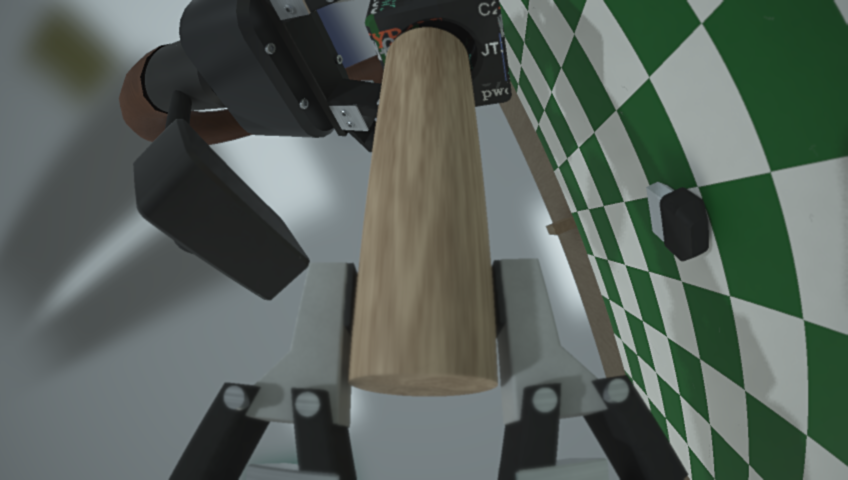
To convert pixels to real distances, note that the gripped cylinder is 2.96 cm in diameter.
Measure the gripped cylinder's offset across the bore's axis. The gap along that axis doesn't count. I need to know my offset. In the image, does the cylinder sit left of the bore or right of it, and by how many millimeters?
Left of it, 3.6 mm
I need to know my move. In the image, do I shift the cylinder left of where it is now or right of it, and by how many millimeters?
Right of it, 3.6 mm
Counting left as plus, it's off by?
3.6 mm
